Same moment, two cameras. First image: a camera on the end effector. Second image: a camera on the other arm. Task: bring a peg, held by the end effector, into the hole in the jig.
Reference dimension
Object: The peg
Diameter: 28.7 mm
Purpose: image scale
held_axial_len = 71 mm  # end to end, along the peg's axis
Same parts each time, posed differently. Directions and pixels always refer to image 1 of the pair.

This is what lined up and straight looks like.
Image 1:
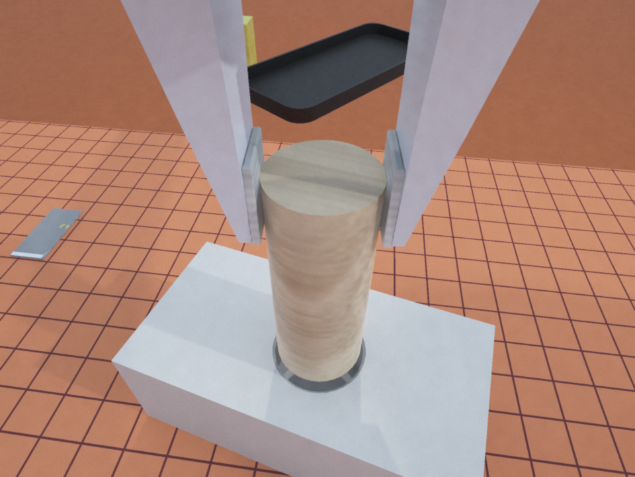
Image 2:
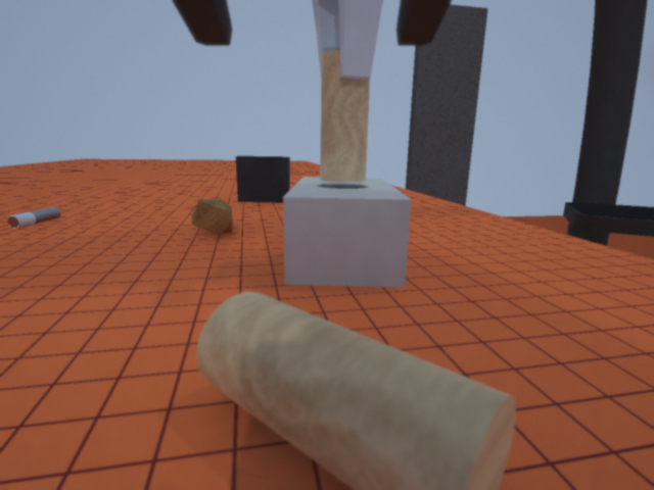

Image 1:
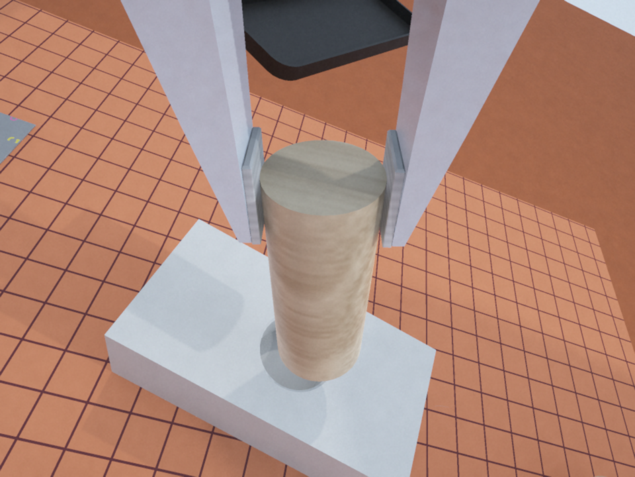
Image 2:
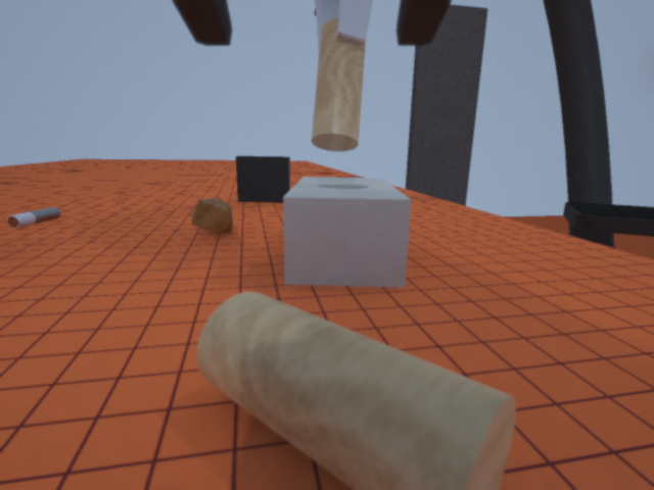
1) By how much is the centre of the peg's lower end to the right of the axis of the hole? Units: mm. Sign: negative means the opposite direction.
-0.1
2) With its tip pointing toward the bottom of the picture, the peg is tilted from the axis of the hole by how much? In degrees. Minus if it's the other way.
11
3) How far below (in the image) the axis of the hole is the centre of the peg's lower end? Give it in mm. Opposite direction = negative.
6.0
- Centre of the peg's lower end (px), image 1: (319, 342)
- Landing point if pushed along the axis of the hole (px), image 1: (297, 364)

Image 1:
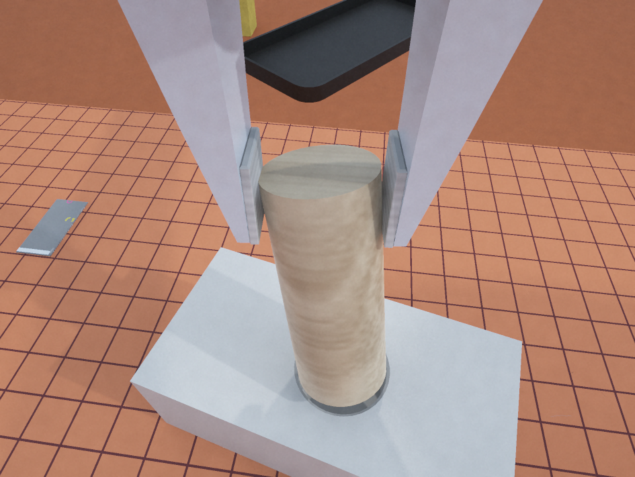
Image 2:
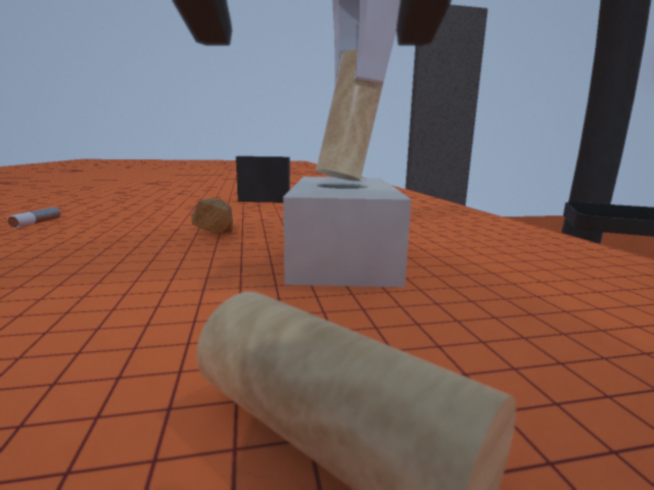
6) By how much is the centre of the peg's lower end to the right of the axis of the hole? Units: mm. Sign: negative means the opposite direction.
0.0
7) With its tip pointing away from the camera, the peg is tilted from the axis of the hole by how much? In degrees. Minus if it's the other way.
-14
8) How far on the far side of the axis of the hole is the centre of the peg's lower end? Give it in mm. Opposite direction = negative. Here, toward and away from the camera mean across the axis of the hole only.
-3.0
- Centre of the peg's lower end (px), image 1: (341, 367)
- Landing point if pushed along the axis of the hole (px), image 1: (340, 375)

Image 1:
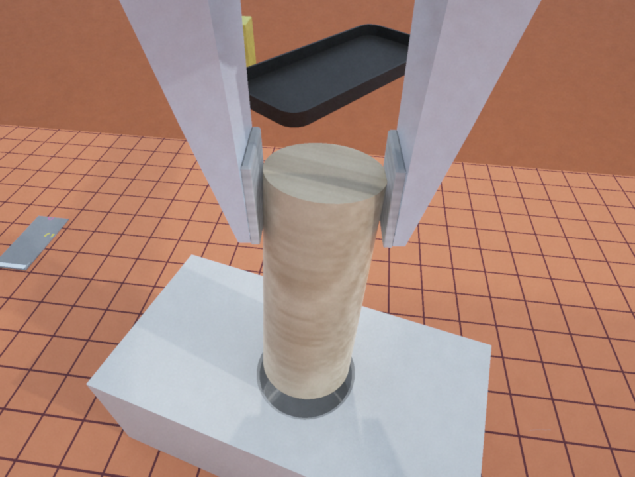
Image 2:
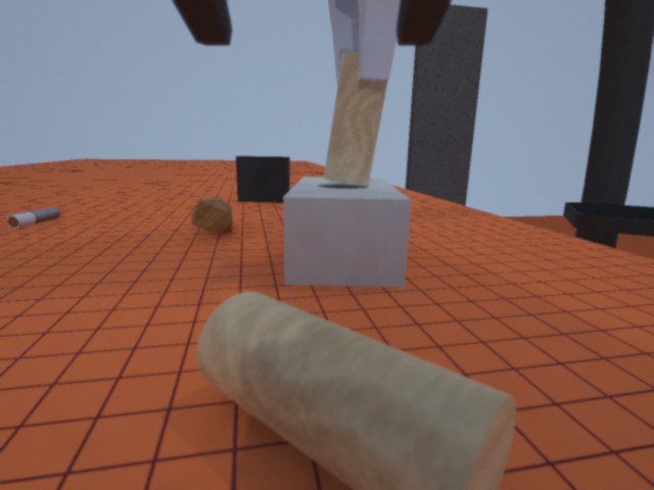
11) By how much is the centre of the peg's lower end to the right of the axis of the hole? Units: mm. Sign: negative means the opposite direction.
0.3
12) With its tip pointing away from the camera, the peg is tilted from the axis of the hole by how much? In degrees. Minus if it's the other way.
-7
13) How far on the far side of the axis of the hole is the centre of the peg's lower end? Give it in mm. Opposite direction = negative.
2.1
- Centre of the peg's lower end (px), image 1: (306, 359)
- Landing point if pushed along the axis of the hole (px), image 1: (306, 364)
